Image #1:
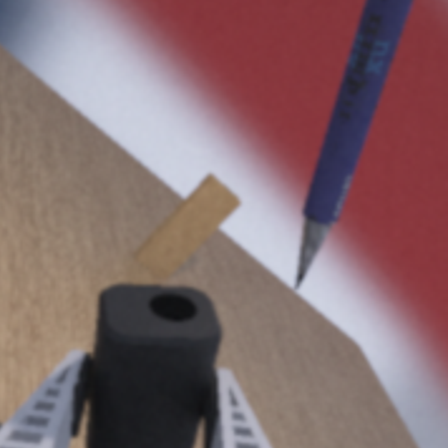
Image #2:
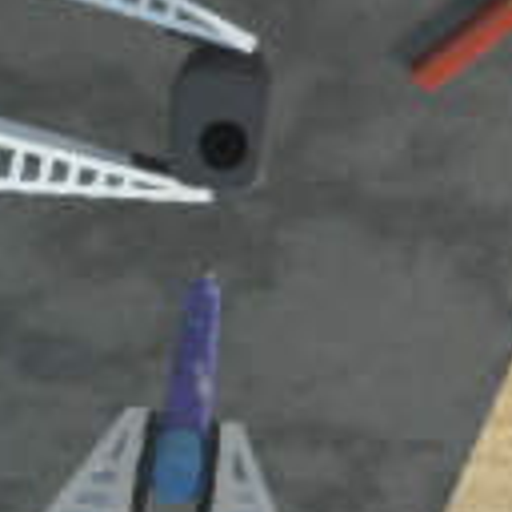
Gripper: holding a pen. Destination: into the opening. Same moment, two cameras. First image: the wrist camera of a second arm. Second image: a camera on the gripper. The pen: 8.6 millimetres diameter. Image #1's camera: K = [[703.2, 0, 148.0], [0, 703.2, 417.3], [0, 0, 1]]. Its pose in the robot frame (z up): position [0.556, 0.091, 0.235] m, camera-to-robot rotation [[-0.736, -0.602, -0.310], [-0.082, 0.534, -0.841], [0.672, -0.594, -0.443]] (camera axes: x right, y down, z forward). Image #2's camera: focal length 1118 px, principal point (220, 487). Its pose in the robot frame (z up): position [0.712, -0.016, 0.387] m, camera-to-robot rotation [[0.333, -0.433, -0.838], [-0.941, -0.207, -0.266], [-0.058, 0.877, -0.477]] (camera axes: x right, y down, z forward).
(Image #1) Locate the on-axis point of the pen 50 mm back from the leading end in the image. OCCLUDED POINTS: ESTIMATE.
(363, 80)
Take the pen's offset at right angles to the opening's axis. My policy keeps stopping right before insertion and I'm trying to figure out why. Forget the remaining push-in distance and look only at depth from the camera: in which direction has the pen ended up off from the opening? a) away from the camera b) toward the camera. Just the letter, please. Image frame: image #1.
a
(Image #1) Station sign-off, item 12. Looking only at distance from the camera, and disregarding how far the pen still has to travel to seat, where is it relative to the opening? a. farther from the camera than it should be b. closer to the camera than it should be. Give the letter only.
a
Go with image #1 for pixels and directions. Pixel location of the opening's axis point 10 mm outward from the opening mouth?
(179, 273)
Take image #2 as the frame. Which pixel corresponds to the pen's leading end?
(206, 271)
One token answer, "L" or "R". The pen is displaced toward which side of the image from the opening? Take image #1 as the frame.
R
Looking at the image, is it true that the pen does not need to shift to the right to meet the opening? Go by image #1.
Yes
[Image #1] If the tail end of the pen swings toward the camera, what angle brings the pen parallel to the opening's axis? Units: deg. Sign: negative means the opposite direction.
0
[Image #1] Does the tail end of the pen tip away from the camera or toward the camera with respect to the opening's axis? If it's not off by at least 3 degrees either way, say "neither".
neither
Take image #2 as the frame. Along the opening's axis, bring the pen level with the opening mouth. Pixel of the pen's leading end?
(207, 263)
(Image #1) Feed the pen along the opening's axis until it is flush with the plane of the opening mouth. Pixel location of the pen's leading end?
(287, 315)
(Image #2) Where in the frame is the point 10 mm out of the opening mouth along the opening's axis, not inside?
(222, 152)
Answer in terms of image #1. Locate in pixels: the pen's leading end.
(296, 288)
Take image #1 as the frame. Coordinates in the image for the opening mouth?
(173, 307)
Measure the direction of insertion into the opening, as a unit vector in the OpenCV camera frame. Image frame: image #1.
[-0.13, 0.72, 0.68]
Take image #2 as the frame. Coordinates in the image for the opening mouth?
(223, 145)
